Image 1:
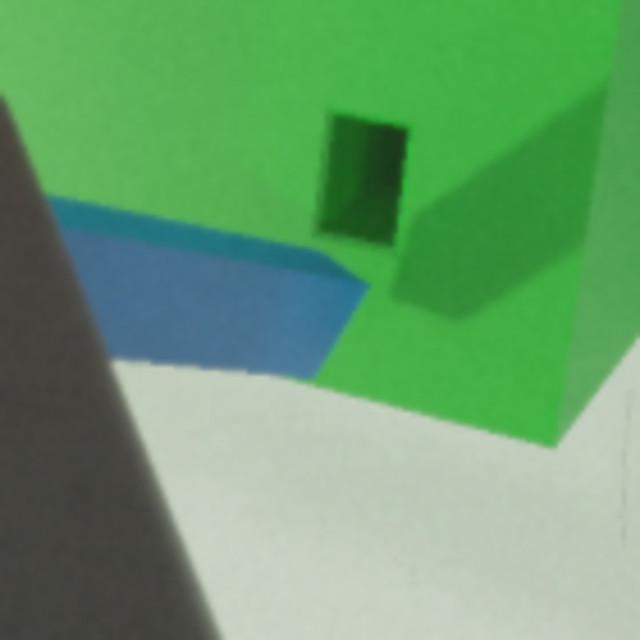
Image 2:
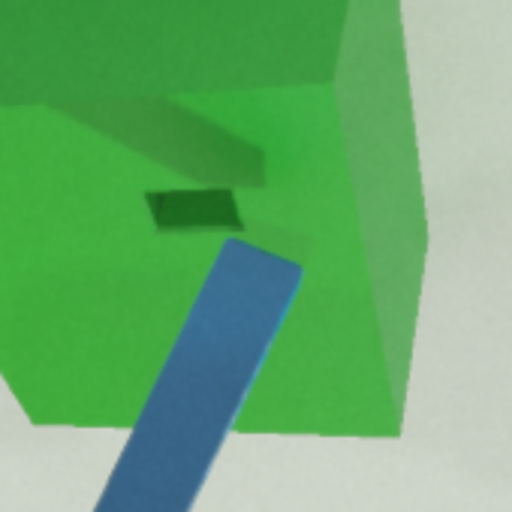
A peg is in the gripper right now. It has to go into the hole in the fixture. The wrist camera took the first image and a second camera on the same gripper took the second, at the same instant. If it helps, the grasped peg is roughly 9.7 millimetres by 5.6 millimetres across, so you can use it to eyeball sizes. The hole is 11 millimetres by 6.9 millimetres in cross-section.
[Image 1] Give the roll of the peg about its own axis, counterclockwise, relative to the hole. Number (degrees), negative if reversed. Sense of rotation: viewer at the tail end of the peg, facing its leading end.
-19

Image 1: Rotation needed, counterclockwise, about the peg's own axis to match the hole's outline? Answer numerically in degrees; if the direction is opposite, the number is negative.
19

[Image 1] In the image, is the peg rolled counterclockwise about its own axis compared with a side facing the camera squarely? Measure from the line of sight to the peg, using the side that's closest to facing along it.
No

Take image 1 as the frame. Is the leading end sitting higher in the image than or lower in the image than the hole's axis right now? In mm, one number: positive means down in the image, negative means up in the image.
10.5

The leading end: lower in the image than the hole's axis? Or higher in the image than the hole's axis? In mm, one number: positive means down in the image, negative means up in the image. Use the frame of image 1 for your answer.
10.5

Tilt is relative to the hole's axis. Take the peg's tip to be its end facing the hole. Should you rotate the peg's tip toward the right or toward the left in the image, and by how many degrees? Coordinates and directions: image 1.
Toward the left, 8°

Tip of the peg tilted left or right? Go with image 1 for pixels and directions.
Right

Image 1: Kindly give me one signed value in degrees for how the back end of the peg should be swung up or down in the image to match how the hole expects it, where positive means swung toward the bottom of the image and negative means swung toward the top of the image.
+18°
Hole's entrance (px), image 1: [362, 181]
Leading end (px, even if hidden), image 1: [320, 315]
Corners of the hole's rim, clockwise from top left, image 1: [331, 114], [407, 128], [392, 249], [317, 232]
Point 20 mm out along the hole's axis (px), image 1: [279, 234]
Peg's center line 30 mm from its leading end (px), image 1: [138, 287]
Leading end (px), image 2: [265, 258]
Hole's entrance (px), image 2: [191, 211]
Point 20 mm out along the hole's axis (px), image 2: [159, 346]
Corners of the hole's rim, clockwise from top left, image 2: [141, 194], [229, 191], [240, 228], [155, 231]
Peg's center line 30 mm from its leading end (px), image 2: [155, 483]
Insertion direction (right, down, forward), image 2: [0.24, -0.88, 0.40]
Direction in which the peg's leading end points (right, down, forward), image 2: [0.44, -0.89, 0.12]
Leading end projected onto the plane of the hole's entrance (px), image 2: [275, 208]
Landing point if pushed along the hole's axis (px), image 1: [348, 293]
